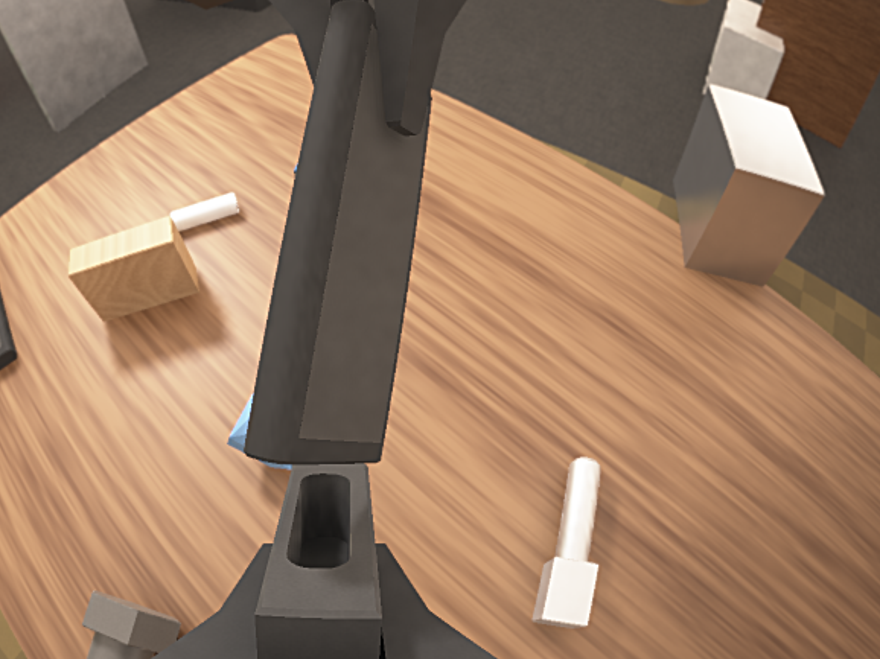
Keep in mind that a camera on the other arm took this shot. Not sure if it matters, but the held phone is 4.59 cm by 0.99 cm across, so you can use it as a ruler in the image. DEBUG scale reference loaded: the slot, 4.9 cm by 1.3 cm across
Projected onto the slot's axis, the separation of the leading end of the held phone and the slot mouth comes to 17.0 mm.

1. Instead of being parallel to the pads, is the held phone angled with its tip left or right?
Left
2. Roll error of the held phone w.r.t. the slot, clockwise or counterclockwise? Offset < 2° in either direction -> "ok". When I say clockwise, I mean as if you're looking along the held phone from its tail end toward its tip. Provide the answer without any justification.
Clockwise
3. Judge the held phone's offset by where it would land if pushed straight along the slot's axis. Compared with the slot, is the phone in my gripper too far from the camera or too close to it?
It's too close to the camera.
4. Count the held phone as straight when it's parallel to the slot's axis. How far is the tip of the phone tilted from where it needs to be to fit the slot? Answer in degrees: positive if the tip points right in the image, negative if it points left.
-9°
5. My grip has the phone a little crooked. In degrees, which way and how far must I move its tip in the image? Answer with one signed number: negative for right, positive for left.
-9°
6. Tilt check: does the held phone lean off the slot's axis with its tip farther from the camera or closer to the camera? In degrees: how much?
Closer, 16°
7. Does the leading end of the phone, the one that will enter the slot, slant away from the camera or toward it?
toward
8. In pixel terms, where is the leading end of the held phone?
x=320, y=460
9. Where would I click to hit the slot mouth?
x=322, y=513
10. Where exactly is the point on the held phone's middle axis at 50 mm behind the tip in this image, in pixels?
x=359, y=231
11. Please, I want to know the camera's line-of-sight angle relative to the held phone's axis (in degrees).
84°
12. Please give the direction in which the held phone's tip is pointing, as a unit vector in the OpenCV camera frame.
[-0.17, 0.97, -0.15]
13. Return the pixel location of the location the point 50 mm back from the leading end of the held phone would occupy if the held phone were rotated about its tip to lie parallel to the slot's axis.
x=322, y=216
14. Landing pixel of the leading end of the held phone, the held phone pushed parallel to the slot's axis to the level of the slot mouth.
x=320, y=530
